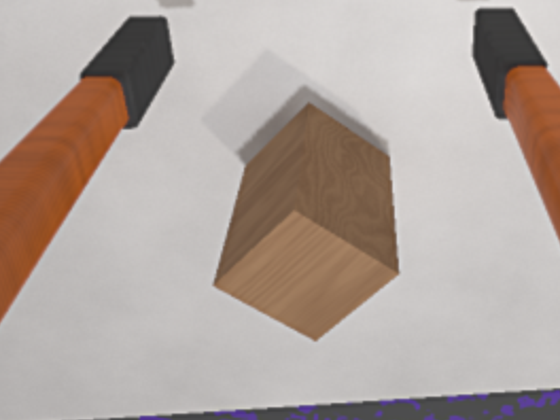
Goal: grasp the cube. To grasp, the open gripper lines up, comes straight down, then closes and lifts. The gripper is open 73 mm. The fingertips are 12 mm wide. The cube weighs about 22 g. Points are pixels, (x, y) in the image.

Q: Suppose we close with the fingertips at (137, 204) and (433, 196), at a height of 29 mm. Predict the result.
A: A finger catches its edge, and pushes it aside.
